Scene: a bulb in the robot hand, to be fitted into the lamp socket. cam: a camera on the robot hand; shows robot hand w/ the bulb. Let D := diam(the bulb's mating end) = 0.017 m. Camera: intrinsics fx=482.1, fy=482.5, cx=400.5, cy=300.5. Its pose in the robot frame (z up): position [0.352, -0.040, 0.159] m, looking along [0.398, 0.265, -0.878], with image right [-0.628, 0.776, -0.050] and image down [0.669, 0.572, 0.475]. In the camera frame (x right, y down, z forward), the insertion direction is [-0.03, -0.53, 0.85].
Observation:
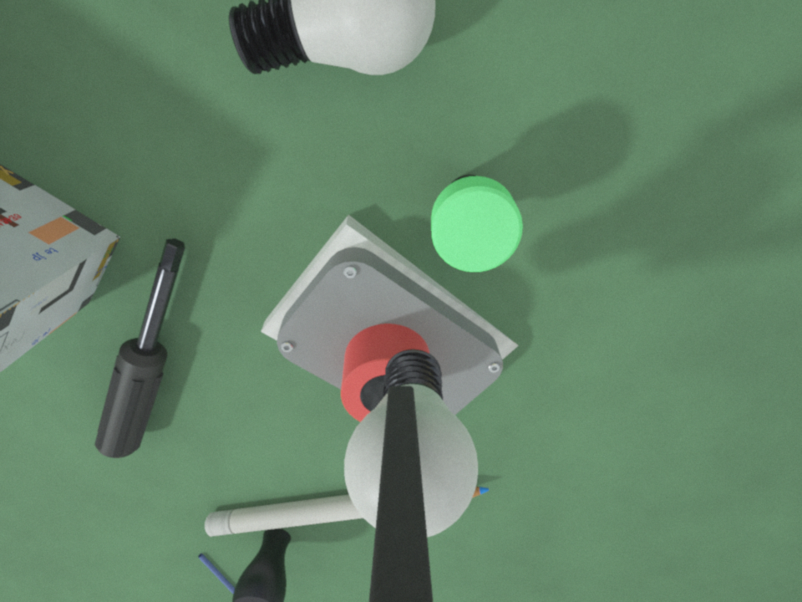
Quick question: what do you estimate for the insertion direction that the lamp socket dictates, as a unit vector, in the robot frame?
[0.00, -0.11, -0.99]
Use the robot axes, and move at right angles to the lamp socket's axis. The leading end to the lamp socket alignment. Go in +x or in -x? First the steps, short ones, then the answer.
Move right ≈ -8.3 mm, along [-0.65, 0.75, -0.08]
Move away from the camera ≈ 16.7 mm, along [0.76, 0.65, -0.07]
x: -8.3 × -0.65 + 16.7 × 0.76 = 18.1 mm
Final answer: +x
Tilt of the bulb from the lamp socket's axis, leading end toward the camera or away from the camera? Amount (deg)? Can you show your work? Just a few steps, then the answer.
If it were straight, the bulb would be seen about 41° from end-on
It's seen about 37° from end-on
Its rear end leans 41 - 37 = 4° toward the camera, so its leading end points away from the camera
Final answer: 4 deg away
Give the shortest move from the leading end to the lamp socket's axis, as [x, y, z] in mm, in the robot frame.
[18.1, 4.6, -0.5]
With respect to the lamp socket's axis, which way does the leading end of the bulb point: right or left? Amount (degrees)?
4 deg right
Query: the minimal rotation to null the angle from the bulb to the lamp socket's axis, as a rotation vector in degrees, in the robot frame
[-5, 0, 0]
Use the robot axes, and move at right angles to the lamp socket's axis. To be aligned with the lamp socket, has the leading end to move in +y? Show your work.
Move right ≈ -8.3 mm, along [-0.65, 0.75, -0.08]
Move away from the camera ≈ 16.7 mm, along [0.76, 0.65, -0.07]
y: -8.3 × 0.75 + 16.7 × 0.65 = 4.6 mm
Final answer: Yes
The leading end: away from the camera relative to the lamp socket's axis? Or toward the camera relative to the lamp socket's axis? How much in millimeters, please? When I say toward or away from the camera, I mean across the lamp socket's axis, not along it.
16.7 mm toward
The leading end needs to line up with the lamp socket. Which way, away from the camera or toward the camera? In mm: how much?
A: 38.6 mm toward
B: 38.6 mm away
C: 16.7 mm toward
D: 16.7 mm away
D
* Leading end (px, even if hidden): (413, 370)
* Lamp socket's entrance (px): (387, 395)
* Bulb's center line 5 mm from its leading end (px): (413, 381)
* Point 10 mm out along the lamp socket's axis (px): (388, 418)
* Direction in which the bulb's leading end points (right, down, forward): [0.04, -0.48, 0.88]
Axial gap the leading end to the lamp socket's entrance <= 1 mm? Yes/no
No
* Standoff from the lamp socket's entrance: 7.6 mm
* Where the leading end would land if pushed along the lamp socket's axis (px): (412, 354)
